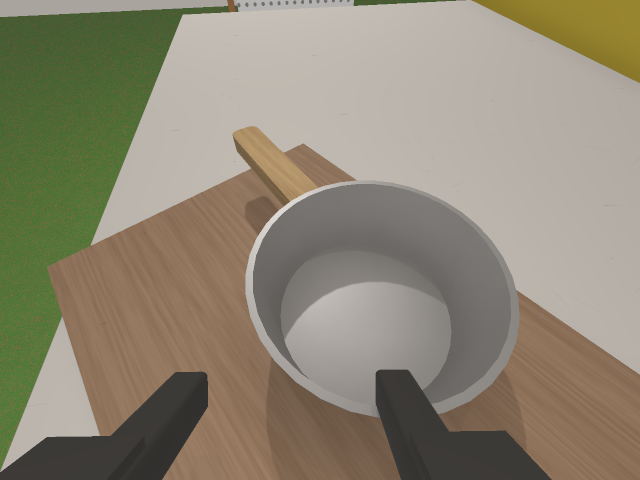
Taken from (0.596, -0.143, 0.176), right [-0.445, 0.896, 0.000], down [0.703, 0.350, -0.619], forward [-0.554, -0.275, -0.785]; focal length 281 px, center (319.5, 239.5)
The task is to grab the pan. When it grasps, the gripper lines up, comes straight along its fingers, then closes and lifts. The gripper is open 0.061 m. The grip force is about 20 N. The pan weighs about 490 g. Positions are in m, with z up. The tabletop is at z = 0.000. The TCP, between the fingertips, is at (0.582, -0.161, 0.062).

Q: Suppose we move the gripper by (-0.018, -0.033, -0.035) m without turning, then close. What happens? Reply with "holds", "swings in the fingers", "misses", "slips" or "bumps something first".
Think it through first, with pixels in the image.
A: Open fingertips: (202, 338) and (317, 336)
Their height above the table: 0.027 m
Way in: a finger hits the pan at (343, 398).
Answer: bumps something first

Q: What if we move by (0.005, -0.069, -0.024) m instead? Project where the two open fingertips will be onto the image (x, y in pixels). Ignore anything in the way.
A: (105, 340) and (230, 338)

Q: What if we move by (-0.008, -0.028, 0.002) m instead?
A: (164, 335) and (316, 333)

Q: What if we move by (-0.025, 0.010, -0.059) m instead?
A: (284, 376) and (391, 374)

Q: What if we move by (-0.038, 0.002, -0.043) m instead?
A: (281, 340) and (390, 339)
